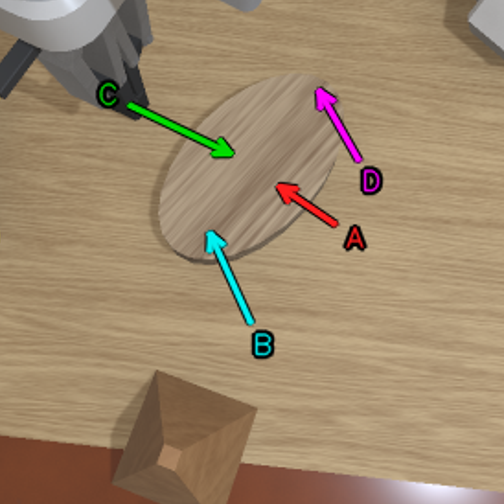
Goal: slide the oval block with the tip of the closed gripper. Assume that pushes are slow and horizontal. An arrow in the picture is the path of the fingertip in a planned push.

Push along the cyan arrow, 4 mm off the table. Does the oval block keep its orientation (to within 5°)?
No.
